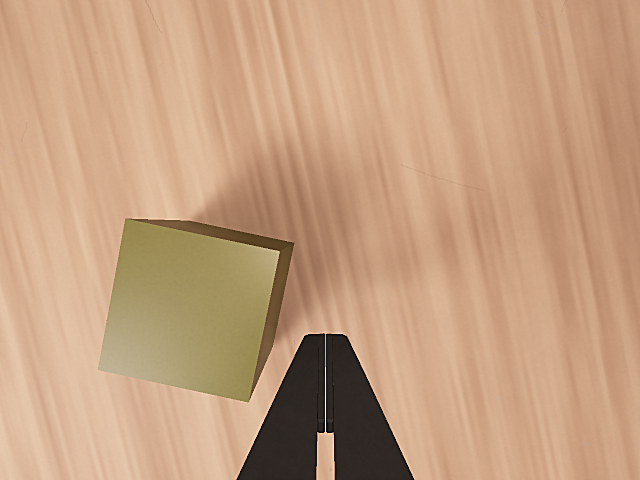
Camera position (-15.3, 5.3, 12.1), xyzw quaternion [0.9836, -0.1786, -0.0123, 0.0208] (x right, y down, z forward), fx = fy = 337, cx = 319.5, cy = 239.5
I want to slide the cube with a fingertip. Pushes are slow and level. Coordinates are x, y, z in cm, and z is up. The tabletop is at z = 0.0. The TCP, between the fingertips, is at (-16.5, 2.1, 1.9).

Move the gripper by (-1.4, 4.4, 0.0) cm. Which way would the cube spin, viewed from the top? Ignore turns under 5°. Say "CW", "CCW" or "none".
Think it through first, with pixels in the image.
The push goes from (325, 338) to (231, 221).
In the image, it goes mostly up.
The center of mass is at (213, 295).
The push's line passes right of the center of mass.
Pushing up, right of the center of mass, turns it counterclockwise.
Answer: CCW

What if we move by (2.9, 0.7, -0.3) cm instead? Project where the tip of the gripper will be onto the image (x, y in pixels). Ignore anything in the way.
(403, 284)

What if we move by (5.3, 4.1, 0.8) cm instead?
(454, 142)

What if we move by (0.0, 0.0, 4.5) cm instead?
(325, 426)
